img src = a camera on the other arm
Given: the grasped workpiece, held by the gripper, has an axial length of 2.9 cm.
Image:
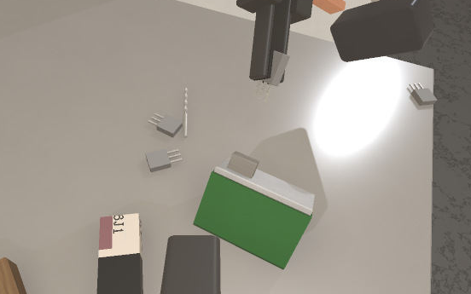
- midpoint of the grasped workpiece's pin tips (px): (259, 98)
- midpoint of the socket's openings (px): (246, 157)
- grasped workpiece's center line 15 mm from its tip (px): (268, 74)
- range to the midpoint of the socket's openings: 23.0 cm
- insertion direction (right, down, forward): [-0.31, 0.86, 0.41]
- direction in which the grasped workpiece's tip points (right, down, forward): [-0.31, 0.86, 0.41]
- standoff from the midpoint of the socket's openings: 42.3 mm
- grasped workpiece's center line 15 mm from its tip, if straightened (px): (268, 74)
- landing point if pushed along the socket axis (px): (236, 158)
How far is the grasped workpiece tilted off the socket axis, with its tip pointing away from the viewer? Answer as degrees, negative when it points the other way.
0.0
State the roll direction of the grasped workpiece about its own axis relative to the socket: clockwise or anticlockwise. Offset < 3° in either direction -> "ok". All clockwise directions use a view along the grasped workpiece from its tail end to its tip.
clockwise
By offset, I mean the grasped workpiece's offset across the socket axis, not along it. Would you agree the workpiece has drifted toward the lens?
Yes
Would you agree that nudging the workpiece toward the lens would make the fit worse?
Yes
